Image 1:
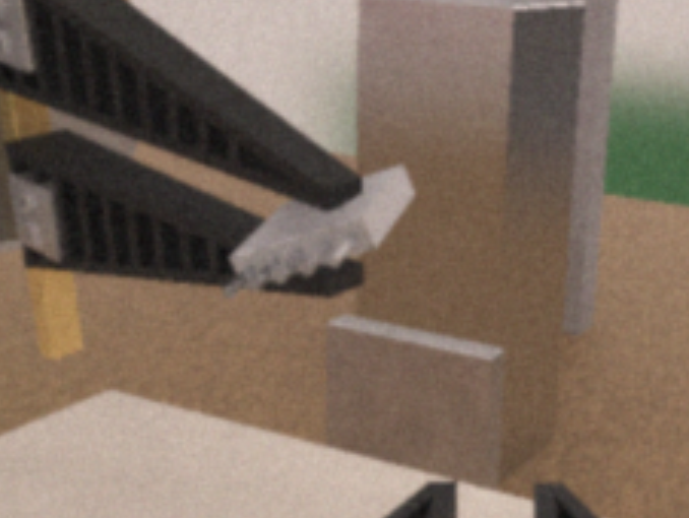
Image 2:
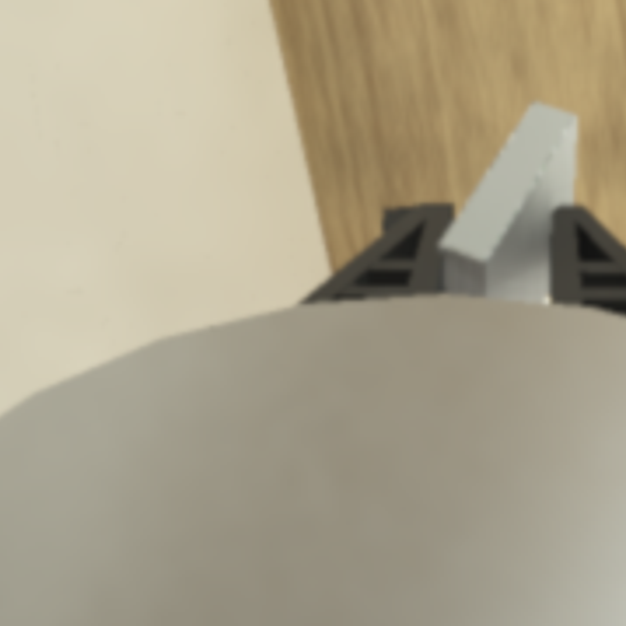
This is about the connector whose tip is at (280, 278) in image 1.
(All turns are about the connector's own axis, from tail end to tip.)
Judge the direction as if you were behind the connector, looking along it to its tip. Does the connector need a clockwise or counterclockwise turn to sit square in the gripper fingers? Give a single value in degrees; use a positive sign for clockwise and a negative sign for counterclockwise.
-24
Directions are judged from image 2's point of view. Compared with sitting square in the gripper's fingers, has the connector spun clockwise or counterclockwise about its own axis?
Clockwise
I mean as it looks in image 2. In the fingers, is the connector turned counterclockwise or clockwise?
Clockwise
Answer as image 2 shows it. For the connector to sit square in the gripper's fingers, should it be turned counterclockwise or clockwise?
Counterclockwise
